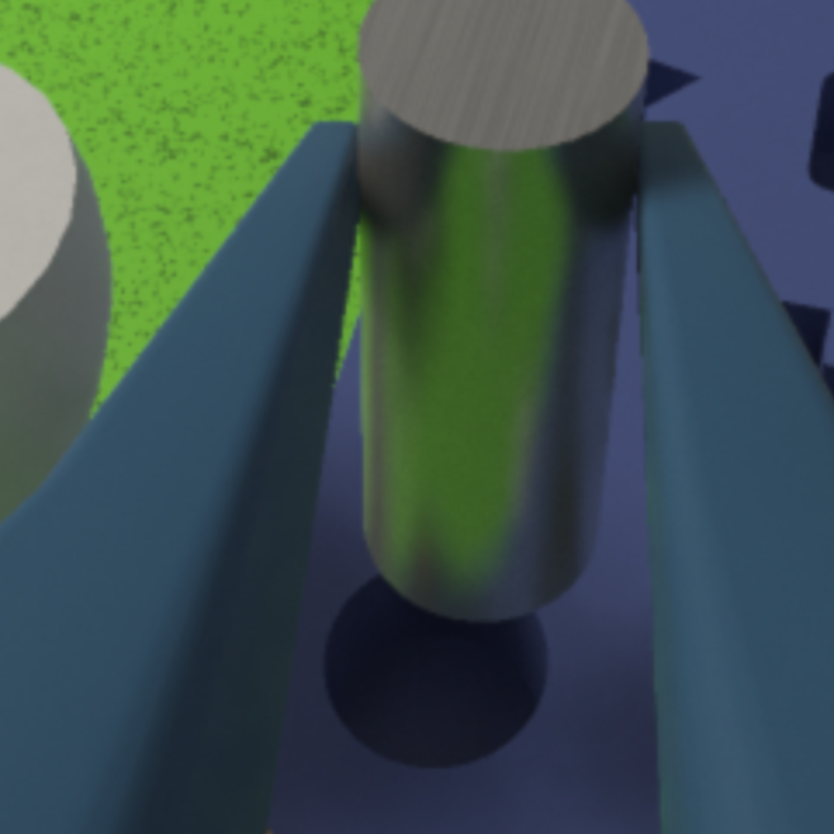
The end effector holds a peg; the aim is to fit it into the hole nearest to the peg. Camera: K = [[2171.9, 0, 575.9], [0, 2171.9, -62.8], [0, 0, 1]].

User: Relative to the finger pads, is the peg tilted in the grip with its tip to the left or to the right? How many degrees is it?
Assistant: 3° left

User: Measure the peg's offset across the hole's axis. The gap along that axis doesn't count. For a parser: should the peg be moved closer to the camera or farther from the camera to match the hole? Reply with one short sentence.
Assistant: It should be moved closer to the camera.

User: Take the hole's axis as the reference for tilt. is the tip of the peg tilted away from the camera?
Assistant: no

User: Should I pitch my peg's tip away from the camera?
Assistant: Yes.

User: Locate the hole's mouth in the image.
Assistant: [436, 659]

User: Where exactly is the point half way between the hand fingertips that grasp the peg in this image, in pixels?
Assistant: [499, 151]

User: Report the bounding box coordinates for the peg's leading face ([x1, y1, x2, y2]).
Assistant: [364, 421, 599, 620]

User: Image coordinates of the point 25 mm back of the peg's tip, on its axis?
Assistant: [490, 337]

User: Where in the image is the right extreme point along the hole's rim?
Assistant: [548, 661]

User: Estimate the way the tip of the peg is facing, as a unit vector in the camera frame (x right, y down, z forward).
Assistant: [-0.05, 0.76, 0.64]

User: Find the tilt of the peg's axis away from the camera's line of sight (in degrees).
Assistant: 35

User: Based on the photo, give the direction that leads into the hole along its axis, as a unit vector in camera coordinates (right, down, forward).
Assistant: [-0.05, 0.72, 0.70]

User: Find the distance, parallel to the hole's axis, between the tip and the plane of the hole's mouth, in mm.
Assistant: 21 mm

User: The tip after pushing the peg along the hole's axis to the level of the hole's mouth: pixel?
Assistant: [476, 630]

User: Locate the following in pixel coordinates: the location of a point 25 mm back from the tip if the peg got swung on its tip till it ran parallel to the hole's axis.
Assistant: [489, 355]

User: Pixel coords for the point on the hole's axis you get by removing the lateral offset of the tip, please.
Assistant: [438, 547]
